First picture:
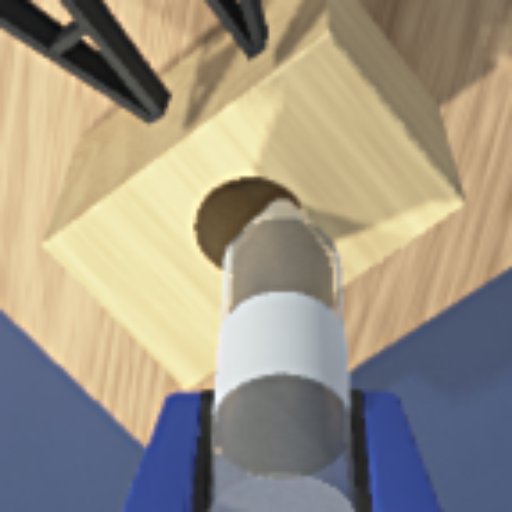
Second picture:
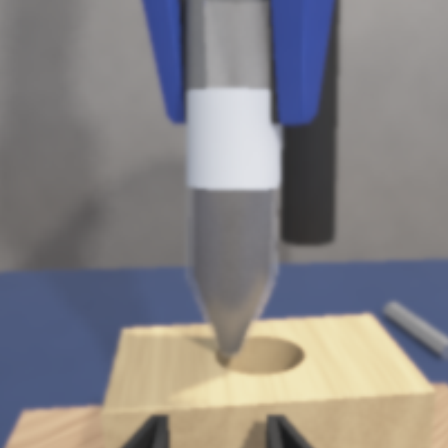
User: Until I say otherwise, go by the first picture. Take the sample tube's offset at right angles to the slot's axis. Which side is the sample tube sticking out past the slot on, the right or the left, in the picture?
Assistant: right
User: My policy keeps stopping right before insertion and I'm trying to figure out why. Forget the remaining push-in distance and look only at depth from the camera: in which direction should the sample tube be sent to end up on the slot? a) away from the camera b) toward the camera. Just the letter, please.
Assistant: a
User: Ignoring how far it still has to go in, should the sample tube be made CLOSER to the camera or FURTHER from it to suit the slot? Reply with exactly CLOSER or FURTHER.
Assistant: FURTHER
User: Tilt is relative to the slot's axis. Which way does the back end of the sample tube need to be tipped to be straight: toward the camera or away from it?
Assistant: The back end needs to be tipped toward the camera.
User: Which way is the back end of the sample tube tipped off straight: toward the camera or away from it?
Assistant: The back end is tipped away from the camera.
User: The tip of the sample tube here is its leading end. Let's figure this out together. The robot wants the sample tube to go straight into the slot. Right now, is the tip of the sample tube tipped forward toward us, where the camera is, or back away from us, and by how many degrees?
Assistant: Forward toward us, 5 degrees.
